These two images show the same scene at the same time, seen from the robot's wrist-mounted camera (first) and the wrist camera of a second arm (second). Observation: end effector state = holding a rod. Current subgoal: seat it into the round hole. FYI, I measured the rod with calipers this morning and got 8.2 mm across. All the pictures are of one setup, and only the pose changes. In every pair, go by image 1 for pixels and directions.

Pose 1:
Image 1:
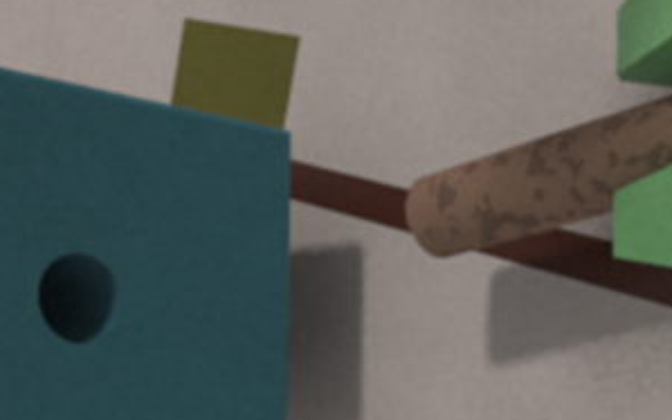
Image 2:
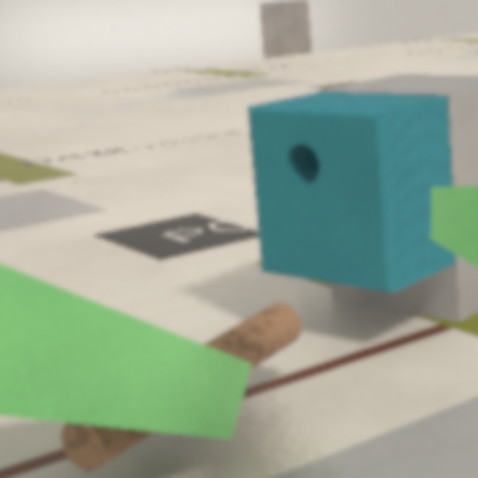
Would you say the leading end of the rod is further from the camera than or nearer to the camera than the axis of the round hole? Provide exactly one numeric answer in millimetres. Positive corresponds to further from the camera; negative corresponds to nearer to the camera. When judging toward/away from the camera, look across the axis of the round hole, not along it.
27.5
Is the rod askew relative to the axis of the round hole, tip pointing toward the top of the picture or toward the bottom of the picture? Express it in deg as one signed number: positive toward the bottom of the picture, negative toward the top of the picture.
7
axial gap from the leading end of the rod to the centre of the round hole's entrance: 19.8 mm

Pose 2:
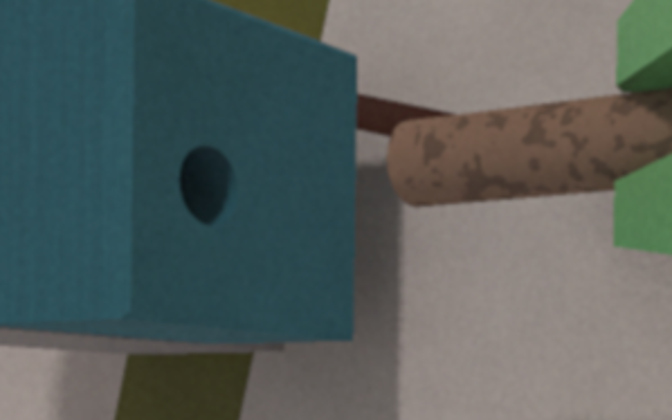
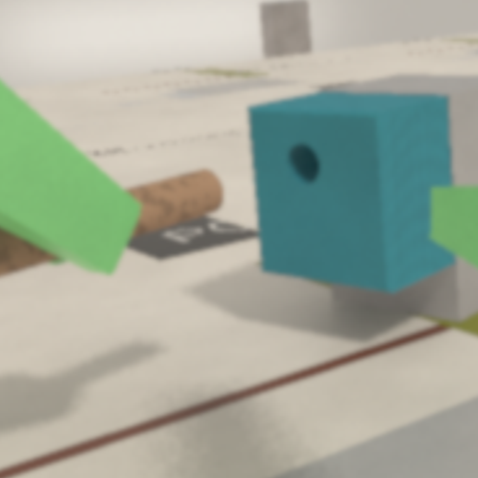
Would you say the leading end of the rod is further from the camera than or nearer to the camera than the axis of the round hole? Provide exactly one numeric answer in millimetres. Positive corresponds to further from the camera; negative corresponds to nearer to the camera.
0.0
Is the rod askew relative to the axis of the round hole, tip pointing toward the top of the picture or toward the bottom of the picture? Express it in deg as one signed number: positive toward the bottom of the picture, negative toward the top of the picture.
0
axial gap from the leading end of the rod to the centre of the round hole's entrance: 27.0 mm
